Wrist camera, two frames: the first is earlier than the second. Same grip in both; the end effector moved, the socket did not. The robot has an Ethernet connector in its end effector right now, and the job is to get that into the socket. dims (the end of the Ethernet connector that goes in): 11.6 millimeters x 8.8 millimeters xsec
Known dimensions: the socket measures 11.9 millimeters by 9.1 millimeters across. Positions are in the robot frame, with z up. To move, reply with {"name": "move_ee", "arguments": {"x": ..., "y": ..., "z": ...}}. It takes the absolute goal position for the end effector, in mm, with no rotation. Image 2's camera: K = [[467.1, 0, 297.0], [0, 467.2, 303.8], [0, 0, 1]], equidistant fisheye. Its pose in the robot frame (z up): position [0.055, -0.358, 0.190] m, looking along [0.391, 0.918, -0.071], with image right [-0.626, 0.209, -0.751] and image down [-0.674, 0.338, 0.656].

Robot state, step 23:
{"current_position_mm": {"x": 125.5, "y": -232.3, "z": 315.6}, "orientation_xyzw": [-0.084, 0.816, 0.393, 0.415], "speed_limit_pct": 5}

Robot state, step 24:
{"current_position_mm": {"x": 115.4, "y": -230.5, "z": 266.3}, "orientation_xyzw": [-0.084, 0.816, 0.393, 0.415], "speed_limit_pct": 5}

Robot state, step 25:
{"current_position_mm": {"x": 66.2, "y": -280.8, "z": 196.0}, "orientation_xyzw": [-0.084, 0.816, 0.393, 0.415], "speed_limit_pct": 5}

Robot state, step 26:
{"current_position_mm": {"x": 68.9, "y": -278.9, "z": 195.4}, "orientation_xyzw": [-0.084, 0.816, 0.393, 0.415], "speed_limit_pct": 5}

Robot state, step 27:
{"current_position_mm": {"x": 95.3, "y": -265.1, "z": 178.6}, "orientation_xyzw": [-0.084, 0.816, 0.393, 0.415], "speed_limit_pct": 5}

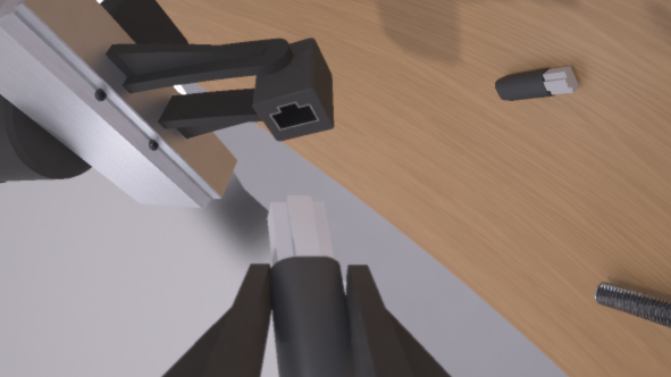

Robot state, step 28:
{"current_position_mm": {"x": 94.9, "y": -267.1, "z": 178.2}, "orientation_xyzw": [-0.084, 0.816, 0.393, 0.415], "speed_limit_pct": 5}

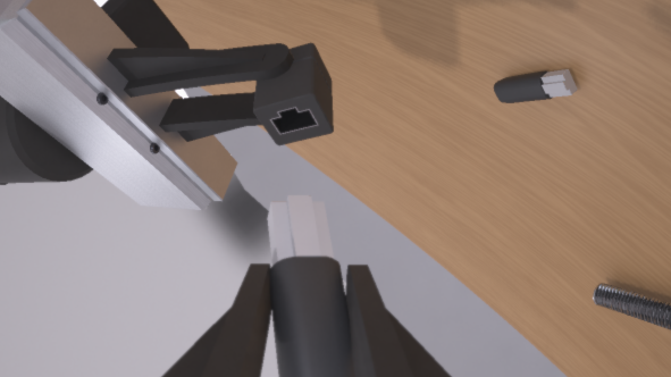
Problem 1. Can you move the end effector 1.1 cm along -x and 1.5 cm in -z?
{"name": "move_ee", "arguments": {"x": 83.9, "y": -267.1, "z": 163.2}}
